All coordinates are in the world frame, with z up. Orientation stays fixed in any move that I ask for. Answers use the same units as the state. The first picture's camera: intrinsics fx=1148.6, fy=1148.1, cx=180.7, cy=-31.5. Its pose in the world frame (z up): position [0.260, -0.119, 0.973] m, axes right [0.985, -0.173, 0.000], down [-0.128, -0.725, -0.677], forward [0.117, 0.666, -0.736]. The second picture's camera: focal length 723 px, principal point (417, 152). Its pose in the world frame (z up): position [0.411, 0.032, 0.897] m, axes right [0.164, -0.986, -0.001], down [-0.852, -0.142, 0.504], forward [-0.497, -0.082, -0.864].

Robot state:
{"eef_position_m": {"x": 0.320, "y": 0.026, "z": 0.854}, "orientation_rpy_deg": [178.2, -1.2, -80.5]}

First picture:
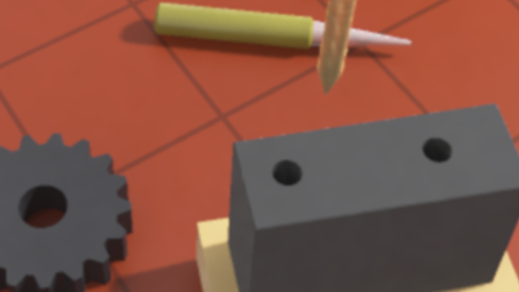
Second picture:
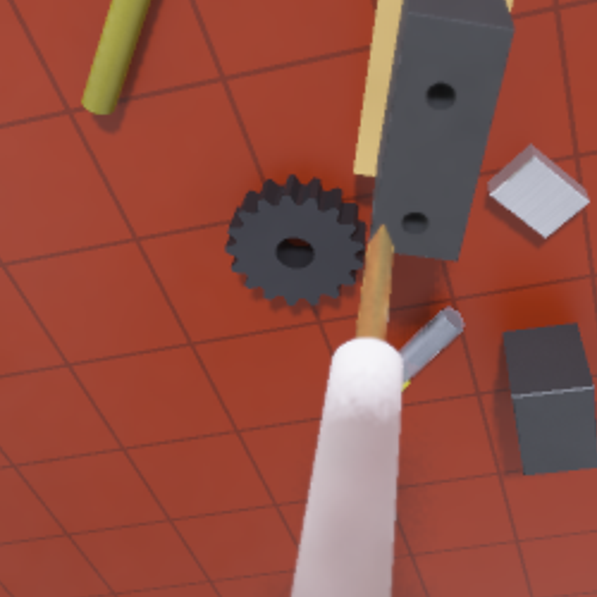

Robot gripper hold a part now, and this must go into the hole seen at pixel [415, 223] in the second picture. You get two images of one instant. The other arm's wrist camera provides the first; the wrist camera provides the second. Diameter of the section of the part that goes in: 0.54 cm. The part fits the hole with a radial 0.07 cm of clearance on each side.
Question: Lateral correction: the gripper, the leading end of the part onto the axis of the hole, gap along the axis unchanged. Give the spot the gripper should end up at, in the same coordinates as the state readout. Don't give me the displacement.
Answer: {"x": 0.310, "y": 0.017, "z": 0.854}
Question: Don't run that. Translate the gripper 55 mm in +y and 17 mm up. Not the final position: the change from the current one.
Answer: {"x": 0.000, "y": 0.055, "z": 0.017}
